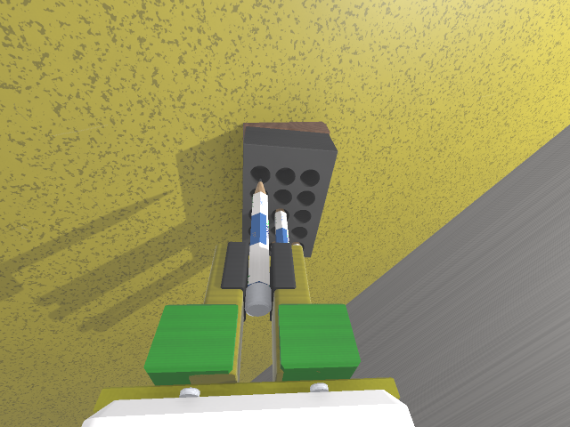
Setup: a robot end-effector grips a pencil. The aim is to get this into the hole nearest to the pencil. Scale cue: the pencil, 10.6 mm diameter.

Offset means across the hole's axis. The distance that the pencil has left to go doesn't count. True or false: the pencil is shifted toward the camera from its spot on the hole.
True
